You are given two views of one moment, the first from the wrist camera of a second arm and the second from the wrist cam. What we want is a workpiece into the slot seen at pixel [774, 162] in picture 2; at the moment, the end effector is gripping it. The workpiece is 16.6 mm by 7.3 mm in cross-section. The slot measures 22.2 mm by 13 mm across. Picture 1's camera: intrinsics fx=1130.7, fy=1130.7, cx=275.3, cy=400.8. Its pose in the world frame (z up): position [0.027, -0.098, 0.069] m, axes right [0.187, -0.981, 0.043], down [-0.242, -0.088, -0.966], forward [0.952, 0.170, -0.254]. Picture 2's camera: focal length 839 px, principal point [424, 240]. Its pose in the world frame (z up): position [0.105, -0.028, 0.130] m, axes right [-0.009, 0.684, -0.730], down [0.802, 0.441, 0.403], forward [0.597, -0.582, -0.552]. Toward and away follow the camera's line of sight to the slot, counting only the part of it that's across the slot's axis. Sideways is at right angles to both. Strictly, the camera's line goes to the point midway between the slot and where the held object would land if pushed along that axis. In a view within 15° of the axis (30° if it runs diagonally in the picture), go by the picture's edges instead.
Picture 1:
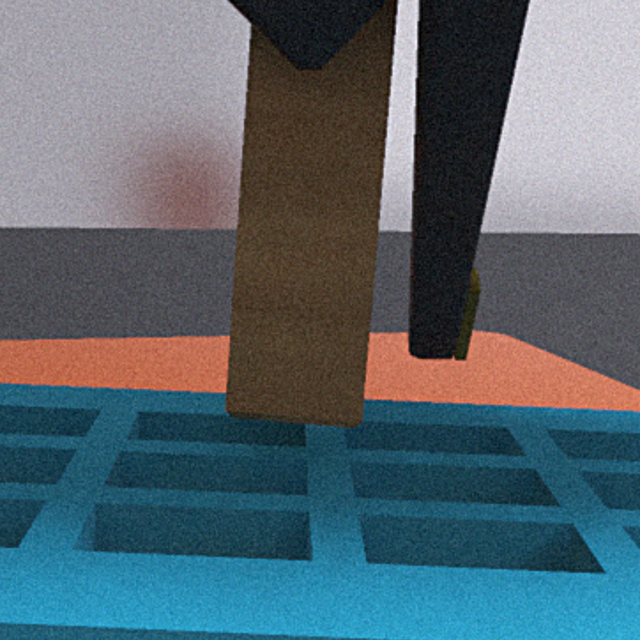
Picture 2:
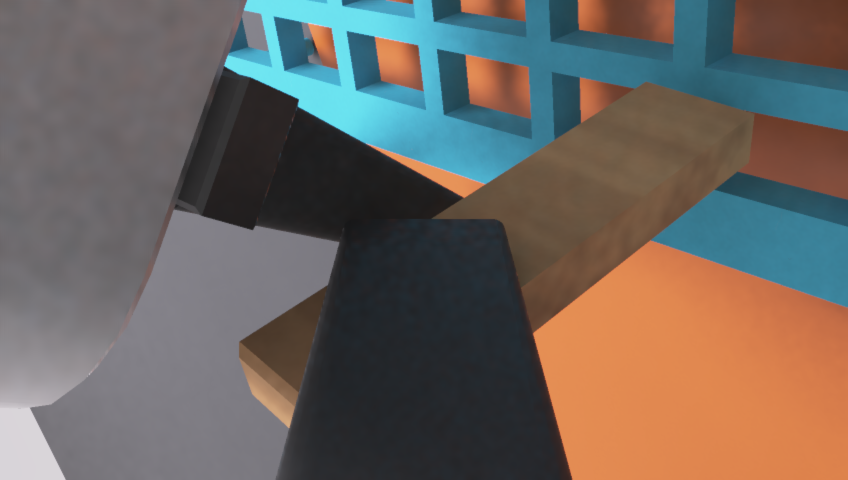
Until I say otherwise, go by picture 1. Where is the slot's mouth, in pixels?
[219, 428]
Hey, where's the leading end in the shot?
[294, 419]
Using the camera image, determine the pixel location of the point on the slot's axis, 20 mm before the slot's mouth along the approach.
[224, 273]
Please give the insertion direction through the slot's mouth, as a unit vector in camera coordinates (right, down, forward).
[-0.04, 0.97, 0.25]
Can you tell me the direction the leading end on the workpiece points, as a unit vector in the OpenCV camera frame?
[-0.07, 0.98, 0.16]
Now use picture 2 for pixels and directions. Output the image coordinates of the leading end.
[700, 118]
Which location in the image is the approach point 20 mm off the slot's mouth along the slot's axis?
[692, 220]
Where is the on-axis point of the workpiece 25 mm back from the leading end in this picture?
[582, 201]
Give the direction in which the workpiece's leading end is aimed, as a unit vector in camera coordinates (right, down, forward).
[0.73, -0.48, 0.48]
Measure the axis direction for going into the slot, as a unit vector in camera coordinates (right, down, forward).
[0.73, -0.40, 0.55]
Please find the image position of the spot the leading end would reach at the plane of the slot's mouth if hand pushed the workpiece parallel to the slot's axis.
[712, 110]
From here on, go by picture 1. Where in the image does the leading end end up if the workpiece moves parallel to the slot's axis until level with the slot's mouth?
[293, 444]
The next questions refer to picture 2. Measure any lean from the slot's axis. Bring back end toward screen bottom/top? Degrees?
Toward screen top, 3.1°
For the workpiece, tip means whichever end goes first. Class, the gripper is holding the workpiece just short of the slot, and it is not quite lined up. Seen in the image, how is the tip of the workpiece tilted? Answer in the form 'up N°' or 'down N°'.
up 3.1°
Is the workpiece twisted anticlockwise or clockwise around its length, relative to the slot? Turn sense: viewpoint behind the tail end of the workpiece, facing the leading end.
clockwise
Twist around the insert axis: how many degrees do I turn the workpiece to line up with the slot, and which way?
4.7°, counterclockwise
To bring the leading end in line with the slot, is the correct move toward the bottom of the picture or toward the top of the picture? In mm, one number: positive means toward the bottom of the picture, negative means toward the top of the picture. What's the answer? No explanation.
11
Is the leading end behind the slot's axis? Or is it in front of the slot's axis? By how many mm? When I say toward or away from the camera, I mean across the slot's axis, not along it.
3 mm behind
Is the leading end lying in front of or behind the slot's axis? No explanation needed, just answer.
behind
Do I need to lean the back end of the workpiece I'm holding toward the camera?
Yes.
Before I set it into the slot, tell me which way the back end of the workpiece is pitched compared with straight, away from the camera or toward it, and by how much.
Away from the camera by 5.1°
